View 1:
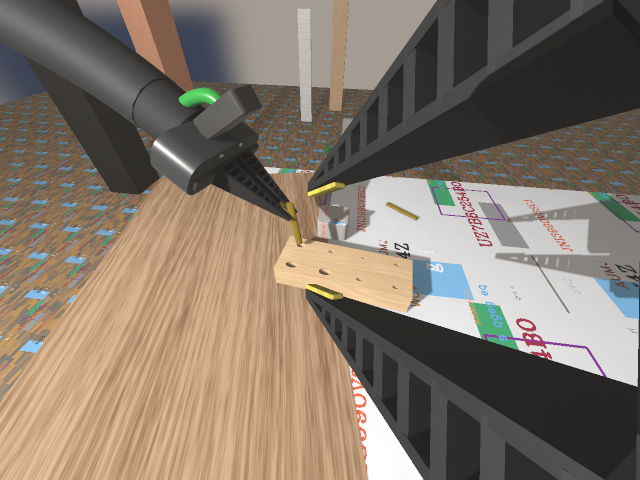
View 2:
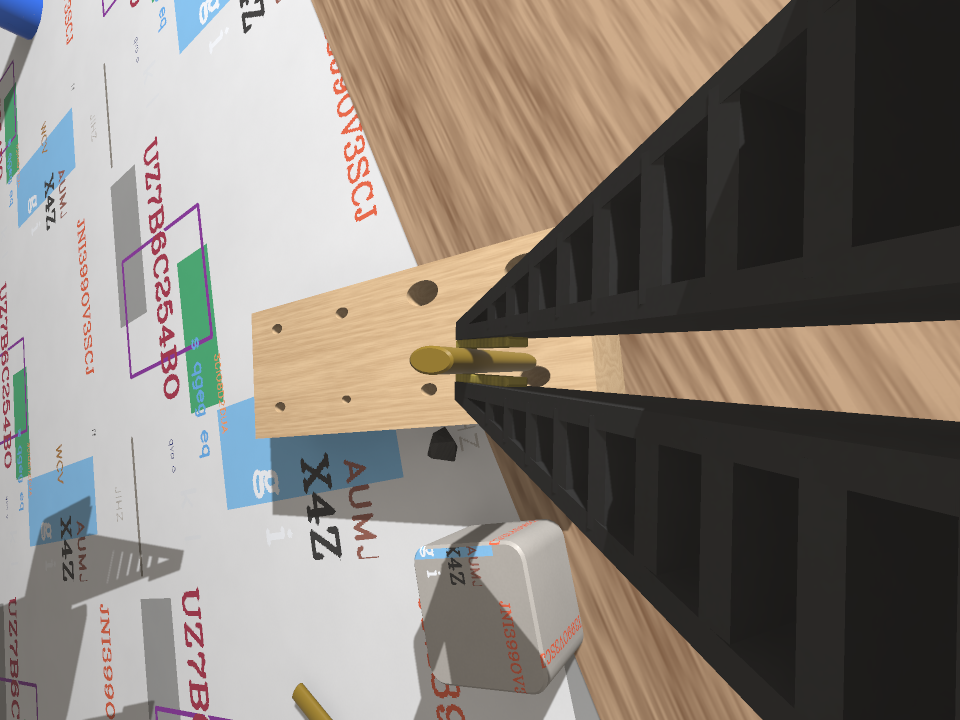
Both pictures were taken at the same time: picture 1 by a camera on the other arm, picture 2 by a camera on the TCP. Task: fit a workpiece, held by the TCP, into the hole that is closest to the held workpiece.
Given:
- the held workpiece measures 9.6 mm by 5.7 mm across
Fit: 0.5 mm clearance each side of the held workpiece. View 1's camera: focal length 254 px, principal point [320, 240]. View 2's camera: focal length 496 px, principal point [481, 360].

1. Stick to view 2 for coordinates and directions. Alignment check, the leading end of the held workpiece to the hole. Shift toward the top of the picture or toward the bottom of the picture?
down

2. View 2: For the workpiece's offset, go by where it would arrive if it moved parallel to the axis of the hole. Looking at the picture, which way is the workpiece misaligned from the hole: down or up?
Up

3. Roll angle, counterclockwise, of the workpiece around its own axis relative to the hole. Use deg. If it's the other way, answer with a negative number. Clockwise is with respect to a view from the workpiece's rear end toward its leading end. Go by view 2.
-7.9

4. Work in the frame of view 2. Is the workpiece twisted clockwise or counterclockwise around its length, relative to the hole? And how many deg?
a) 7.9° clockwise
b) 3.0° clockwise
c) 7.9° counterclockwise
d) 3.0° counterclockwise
a

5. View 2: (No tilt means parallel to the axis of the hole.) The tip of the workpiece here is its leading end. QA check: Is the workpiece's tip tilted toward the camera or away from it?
The tip is tilted 10.4° away from the camera.
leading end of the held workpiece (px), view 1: [299, 243]
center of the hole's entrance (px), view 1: [300, 245]
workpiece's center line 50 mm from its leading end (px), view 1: [291, 210]
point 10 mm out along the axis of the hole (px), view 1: [300, 239]
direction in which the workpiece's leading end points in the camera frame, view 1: [0.14, 0.78, 0.60]
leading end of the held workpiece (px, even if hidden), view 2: [521, 362]
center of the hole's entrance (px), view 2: [534, 377]
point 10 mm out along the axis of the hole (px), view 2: [520, 376]
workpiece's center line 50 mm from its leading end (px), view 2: [453, 360]
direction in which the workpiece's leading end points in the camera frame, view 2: [0.37, 0.01, 0.93]
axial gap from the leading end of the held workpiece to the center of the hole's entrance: 8.0 mm
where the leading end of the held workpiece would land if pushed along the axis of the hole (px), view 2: [533, 363]
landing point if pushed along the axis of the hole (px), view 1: [299, 247]

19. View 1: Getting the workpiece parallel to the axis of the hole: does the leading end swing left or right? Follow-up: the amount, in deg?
left, 8.1°

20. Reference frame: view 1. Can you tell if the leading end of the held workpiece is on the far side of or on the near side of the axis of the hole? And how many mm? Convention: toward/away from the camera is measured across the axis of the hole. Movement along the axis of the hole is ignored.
near side, 4.2 mm
